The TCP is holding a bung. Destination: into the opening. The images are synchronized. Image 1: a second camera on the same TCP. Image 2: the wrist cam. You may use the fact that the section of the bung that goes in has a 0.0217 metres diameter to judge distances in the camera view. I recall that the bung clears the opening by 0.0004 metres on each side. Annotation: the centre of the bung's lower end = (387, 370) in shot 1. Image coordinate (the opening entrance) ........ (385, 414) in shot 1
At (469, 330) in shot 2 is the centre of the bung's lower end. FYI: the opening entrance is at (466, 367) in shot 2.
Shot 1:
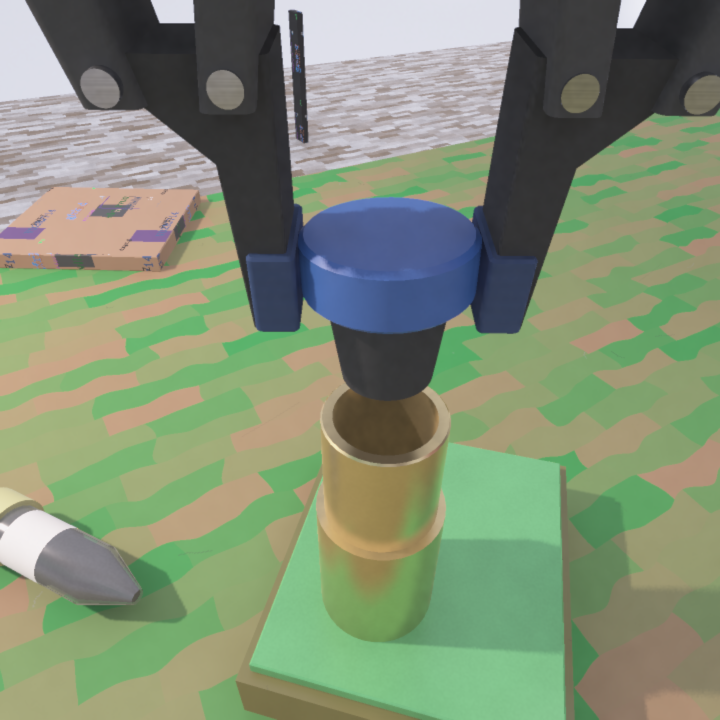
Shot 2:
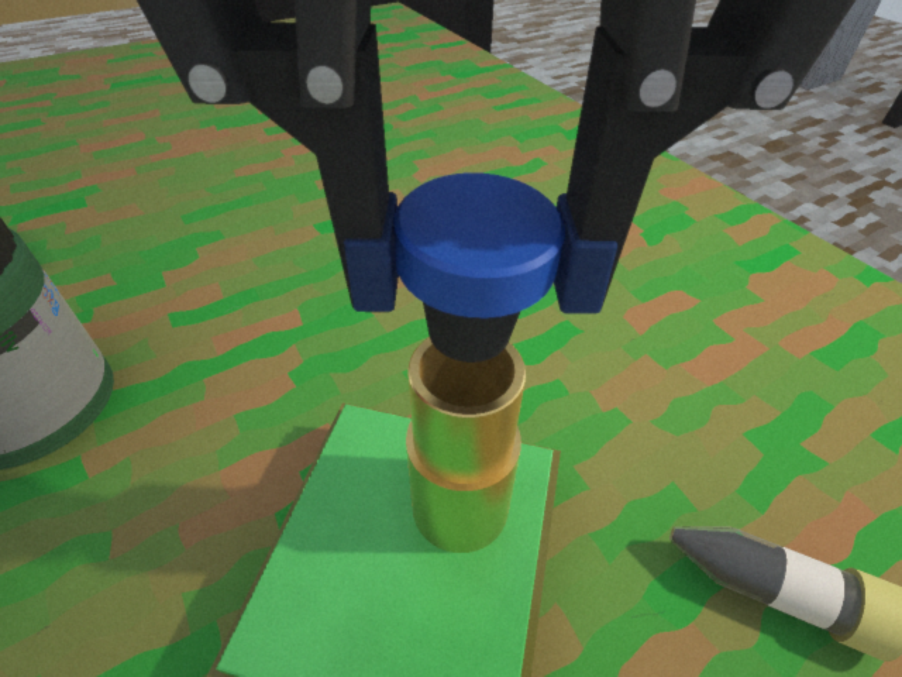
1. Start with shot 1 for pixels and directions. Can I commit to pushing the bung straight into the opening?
Yes. It's lined up and straight, so slide it straight in.

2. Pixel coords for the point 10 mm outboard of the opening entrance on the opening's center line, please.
(387, 379)

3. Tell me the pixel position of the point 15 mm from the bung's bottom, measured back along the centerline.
(388, 305)

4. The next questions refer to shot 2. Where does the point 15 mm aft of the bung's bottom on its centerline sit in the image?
(474, 278)

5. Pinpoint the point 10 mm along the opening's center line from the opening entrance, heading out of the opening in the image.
(468, 338)

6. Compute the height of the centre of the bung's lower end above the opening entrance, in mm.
12.3

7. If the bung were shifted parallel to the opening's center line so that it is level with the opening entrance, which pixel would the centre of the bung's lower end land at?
(467, 367)

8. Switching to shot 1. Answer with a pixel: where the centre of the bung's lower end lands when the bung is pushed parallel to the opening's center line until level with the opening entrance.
(384, 415)
